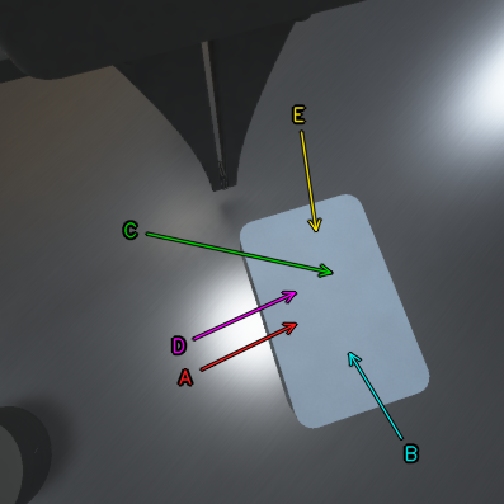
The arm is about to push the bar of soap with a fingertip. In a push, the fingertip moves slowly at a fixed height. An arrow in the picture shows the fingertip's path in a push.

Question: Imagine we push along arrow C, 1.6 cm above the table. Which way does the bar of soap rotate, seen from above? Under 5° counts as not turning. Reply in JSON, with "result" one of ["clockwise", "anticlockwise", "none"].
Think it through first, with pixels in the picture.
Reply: The push goes from (147, 233) to (330, 272).
In the picture, it goes mostly right.
The center of mass is at (323, 305).
The push's line passes above the center of mass.
Pushing right, above the center of mass, turns it clockwise.
Answer: {"result": "clockwise"}
